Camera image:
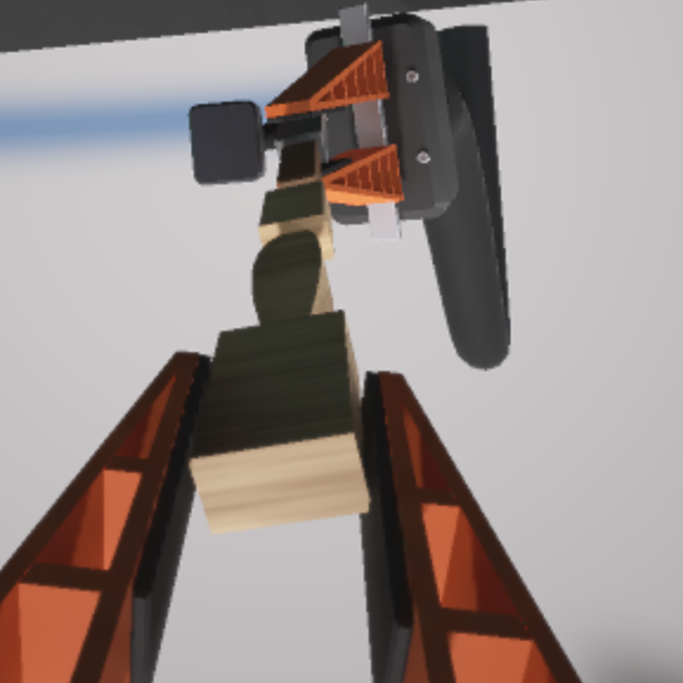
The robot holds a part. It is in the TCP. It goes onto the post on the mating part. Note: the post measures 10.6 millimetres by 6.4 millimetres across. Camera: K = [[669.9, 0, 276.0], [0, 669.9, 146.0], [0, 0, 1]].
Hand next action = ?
It's lined up and straight, so guide it straight on.
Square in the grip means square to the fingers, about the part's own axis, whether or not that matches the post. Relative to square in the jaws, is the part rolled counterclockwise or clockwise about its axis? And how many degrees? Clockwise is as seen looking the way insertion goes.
Counterclockwise, 17.7°
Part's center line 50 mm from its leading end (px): (291, 310)
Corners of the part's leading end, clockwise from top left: (264, 191), (323, 179), (332, 218), (274, 230)
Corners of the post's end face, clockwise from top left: (279, 183), (313, 176), (317, 193), (283, 200)
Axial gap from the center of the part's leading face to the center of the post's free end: 10.8 mm
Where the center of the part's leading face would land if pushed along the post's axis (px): (299, 189)
